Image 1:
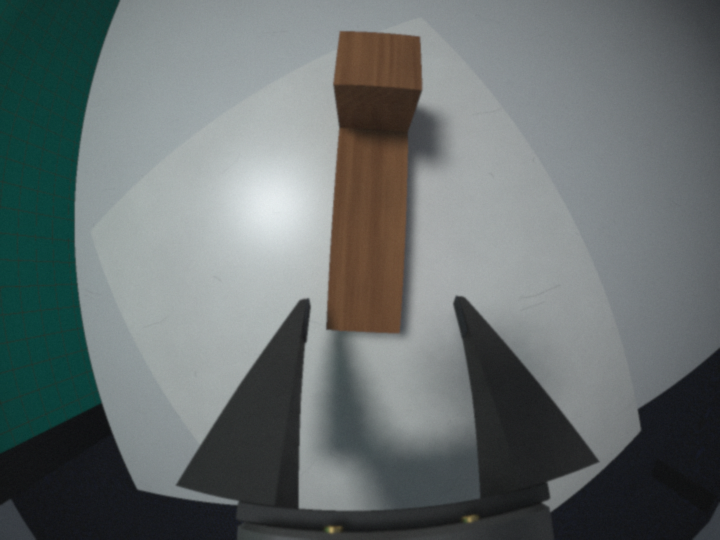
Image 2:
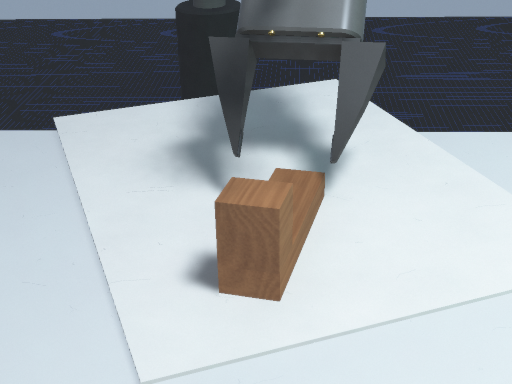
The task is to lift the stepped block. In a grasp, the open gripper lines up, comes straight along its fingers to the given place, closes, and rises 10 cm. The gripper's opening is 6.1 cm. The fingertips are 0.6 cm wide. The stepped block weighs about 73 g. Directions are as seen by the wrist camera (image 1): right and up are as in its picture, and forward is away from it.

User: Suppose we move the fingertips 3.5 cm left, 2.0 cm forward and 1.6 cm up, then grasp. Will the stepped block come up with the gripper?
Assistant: No.
